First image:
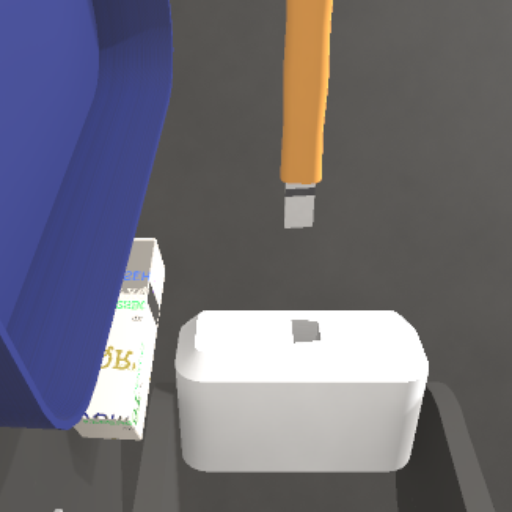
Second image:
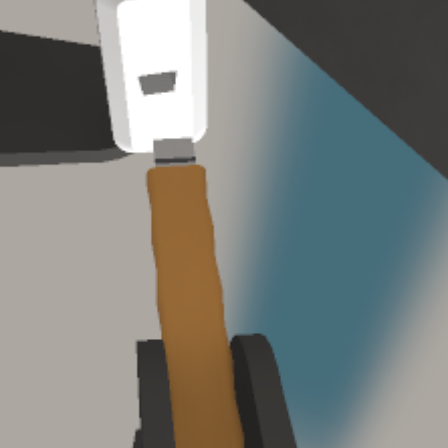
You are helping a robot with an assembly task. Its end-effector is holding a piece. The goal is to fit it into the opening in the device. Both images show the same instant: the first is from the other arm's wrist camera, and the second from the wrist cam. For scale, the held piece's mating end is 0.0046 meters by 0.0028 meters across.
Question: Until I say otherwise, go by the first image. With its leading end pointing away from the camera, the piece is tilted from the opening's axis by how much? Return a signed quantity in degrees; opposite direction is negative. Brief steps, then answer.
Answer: If it were straight, the piece would be seen about 67° from end-on
It's seen about 63° from end-on
Its tail end leans 67 - 63 = 4° towards the camera, so its leading end points away from the camera
Final answer: +4

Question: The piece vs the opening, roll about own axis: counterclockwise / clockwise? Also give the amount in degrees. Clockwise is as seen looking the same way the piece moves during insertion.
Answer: clockwise, 3°

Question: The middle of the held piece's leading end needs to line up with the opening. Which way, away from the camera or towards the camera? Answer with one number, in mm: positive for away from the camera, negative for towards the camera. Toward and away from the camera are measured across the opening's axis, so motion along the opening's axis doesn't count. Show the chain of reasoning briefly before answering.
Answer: The first image: leading end at (298, 218), opening at (305, 330)
The second image: leading end at (172, 147), opening at (158, 83)
Let g be the gap along the axis, d the offset away from the first image's camera, and s the offset to the right in the first image
s ≈ -1.6 mm
In the first image it looks 11.3 mm out along the axis: 0.84 g + 0.55 d + 0.01 s = 11.3
In the second image it looks 0.1 mm across the axis (right is positive): 0.98 d - 0.21 s = 0.1
Solving: g = 13.6 mm, d = -0.2 mm
Final answer: +0.2
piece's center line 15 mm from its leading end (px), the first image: (306, 58)
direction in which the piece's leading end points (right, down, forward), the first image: [0.01, 0.76, 0.65]
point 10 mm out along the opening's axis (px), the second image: (169, 136)
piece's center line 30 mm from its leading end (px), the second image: (196, 358)
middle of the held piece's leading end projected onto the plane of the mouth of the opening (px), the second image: (157, 73)
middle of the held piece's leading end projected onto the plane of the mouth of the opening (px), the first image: (292, 330)

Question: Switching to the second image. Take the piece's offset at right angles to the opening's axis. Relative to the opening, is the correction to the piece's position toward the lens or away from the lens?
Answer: Away from the lens

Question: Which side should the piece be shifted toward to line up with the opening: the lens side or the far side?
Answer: the far side

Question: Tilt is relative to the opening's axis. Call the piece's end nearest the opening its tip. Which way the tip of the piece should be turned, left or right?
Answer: It should be turned to the left.

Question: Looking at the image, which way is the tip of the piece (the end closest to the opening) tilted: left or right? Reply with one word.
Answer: right
